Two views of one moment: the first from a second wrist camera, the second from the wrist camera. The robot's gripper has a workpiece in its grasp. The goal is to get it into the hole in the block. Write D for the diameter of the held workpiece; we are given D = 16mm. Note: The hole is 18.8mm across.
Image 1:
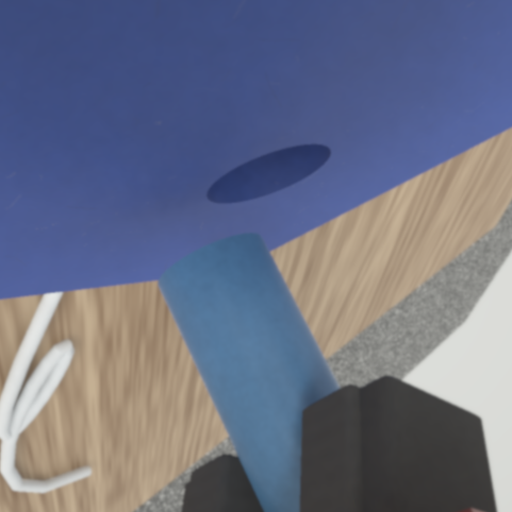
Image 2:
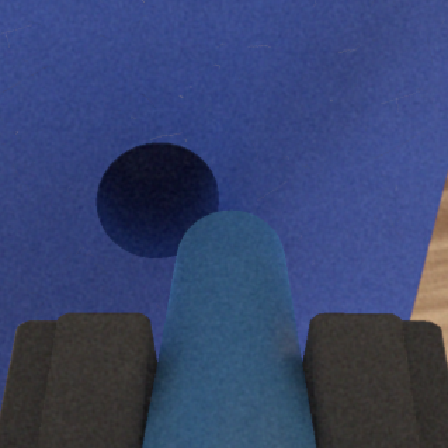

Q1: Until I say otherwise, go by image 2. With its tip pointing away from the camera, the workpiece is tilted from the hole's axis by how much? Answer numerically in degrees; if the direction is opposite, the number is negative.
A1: 2.0

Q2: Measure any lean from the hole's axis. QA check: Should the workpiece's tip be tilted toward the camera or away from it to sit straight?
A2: The tip should be tilted 2.0° toward the camera.

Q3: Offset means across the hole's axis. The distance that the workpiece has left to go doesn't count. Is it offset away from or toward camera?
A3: Away

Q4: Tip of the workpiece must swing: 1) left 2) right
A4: 1

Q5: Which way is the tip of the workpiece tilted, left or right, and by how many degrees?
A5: Right, 7.3 degrees
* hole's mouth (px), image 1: [269, 175]
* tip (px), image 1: [211, 262]
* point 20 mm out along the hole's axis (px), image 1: [321, 305]
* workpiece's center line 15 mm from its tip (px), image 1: [258, 356]
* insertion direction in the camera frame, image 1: [-0.37, -0.92, 0.13]
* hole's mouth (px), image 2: [158, 201]
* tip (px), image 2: [230, 261]
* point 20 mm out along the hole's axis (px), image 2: [164, 252]
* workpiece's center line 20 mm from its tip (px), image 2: [230, 327]
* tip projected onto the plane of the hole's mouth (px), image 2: [223, 240]
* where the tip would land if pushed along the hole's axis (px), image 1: [191, 208]

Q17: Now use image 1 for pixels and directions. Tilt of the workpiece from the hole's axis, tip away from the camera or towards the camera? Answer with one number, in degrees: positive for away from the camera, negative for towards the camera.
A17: 4.9

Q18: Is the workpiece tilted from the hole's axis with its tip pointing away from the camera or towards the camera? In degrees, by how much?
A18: 4.9° away
